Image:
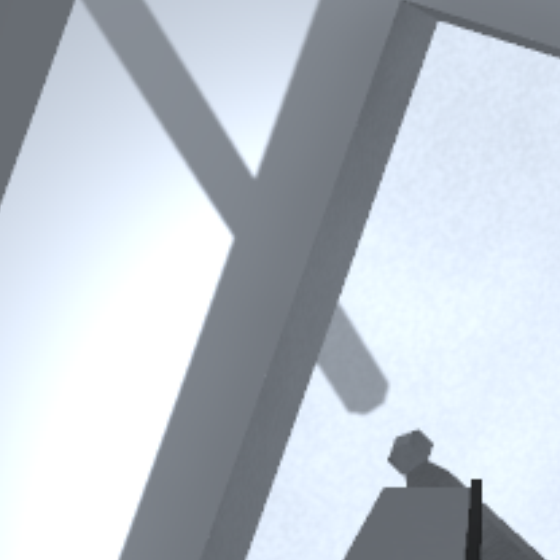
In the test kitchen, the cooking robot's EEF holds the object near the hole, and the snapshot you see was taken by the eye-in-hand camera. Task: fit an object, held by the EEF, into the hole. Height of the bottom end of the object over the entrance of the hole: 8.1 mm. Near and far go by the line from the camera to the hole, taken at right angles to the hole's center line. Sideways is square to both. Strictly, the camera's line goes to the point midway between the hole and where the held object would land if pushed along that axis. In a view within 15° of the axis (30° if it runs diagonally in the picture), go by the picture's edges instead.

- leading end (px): (426, 484)
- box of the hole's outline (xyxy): [388, 429, 433, 474]
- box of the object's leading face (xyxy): [405, 460, 448, 509]
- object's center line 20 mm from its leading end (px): (456, 516)
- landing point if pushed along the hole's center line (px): (403, 449)
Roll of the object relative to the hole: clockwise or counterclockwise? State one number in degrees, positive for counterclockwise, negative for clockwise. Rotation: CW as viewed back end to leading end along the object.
18
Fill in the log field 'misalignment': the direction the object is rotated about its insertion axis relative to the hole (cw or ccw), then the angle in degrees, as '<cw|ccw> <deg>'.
ccw 18
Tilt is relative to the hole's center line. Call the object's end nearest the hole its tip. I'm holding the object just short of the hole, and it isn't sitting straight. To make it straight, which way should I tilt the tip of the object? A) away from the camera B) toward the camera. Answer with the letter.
B
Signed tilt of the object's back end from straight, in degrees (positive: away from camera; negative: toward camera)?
-22°
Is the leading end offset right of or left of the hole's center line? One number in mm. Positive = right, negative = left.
-1
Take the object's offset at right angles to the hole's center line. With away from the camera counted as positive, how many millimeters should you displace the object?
1 mm
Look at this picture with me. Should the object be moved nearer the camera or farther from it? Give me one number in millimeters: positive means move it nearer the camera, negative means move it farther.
-1 mm
